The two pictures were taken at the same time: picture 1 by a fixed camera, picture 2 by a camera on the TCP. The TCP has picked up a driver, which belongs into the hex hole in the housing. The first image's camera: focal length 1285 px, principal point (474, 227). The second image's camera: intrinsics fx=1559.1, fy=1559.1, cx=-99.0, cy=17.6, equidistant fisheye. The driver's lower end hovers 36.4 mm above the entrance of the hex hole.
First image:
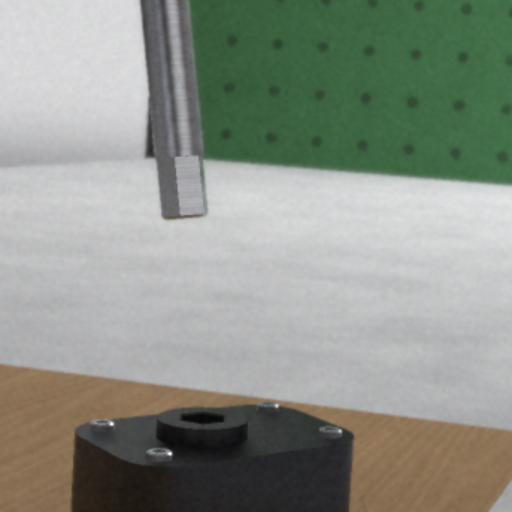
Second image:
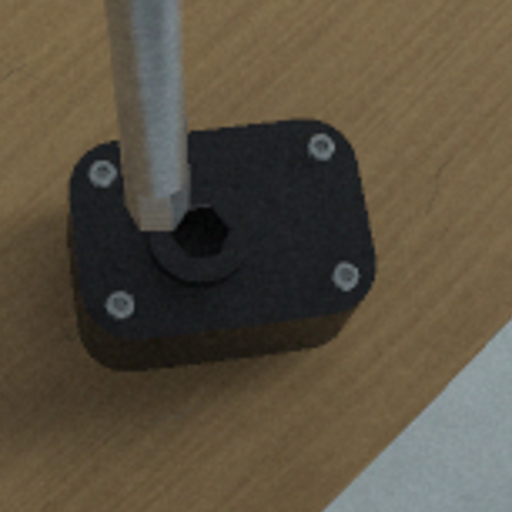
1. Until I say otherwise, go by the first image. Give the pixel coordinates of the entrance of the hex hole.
(203, 417)
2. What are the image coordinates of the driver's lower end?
(185, 218)
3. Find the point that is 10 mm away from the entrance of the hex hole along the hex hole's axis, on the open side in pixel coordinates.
(206, 362)
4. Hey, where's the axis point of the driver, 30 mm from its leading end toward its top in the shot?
(167, 37)
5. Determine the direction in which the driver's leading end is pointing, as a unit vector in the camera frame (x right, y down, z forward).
[0.10, 1.00, 0.01]
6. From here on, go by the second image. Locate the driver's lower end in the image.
(157, 208)
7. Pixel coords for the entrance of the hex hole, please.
(200, 231)
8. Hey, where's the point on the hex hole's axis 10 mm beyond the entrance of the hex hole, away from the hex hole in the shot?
(207, 209)
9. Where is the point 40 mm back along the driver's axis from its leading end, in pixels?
(144, 27)
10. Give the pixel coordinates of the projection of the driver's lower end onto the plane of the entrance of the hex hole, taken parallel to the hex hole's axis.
(141, 287)
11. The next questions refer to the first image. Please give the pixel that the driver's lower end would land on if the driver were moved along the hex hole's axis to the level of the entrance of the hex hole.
(173, 434)
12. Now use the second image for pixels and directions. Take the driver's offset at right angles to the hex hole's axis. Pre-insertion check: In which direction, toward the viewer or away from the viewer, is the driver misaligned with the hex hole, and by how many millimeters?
Toward the viewer, 10.9 mm
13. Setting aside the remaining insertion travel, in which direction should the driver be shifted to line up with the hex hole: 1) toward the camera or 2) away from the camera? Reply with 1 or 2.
2
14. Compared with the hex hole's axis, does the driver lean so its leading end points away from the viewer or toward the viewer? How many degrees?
toward, 8°
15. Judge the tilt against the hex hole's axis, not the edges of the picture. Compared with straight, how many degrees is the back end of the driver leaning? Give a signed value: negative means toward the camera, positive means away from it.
+8°
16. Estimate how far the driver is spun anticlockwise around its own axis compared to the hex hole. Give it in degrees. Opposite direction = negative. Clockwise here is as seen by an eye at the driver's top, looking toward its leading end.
-10
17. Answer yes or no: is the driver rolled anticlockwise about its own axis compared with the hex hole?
no
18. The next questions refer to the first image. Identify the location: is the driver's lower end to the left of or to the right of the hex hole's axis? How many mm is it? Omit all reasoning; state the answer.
left, 4.9 mm
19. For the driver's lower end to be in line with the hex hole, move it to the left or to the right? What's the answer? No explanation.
right
